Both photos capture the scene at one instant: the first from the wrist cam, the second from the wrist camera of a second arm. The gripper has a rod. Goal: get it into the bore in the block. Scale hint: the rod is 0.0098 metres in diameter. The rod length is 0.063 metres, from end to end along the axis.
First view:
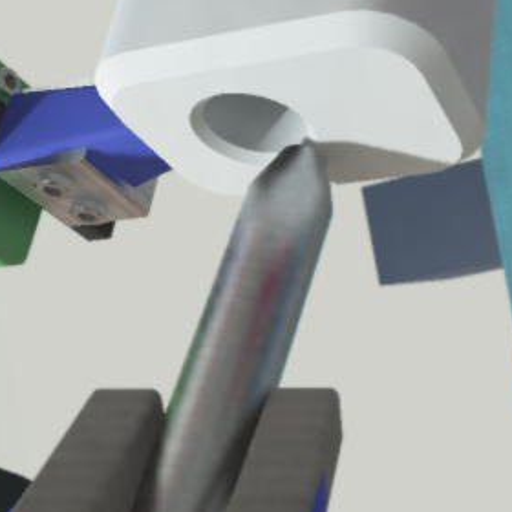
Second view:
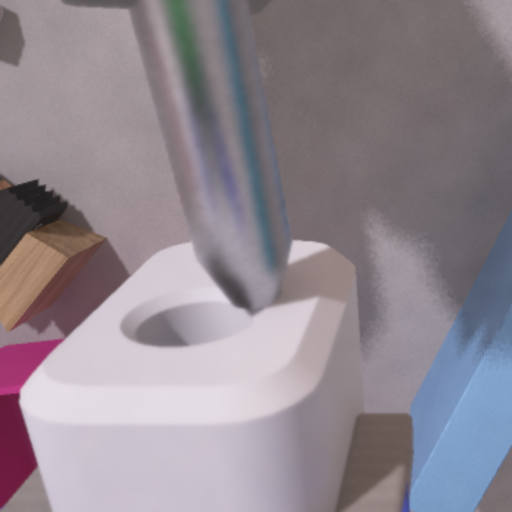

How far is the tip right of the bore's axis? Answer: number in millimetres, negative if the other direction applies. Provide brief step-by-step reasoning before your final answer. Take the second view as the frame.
Tip at (255, 295), bore at (194, 314)
Gap along the axis ≈ 0.5 mm
Pushed straight in, it lands at (256, 299)
Its miss has a component of 63.7 px right
Scale that way ≈ 9.97 px/mm
Offset = 63.7 / 9.97 = 6.4 mm
So: 6.4

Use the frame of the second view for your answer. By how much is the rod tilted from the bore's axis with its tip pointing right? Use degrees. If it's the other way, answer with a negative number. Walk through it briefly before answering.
Tip at (255, 295)
20 mm back along its center line: (213, 110)
If it were straight, that would be at (230, 104)
The difference has a component of 18.9 px left
At about 11.08 px/mm, that's 18.9 / 11.08 = 1.7 mm
Its tail end leans asin(1.7 / 20) = 5° that way, so its tip points right
So: 5

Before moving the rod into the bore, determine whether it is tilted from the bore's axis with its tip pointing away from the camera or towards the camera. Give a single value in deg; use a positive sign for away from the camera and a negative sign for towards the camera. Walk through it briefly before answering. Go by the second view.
Tip at (255, 295)
20 mm back along its center line: (213, 110)
If it were straight, that would be at (230, 104)
The difference has a component of 3.4 px towards the camera
At about 1.89 px/mm, that's 3.4 / 1.89 = 1.8 mm
Its tail end leans asin(1.8 / 20) = 5° that way, so its tip points away from the camera
So: 5
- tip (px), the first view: (305, 158)
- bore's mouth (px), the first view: (253, 132)
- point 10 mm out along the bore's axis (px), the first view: (237, 209)
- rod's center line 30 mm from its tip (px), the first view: (222, 402)
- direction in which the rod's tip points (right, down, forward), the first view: [0.20, -0.87, 0.44]
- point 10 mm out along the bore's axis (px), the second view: (178, 222)
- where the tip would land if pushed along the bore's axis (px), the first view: (306, 155)

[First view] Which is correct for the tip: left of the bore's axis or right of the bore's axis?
right
